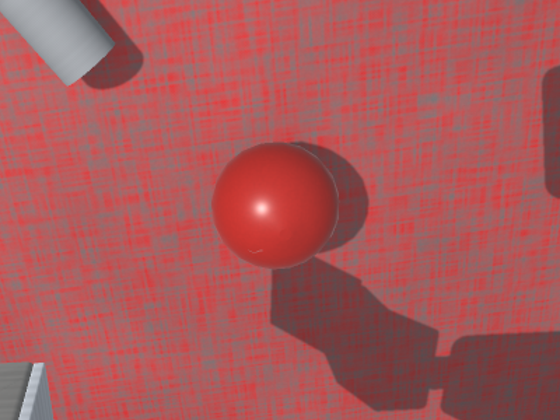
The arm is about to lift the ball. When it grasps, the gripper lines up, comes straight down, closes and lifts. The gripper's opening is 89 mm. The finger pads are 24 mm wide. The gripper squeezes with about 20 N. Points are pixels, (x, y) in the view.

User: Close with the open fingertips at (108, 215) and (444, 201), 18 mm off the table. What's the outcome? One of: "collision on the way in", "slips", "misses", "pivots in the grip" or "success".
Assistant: success
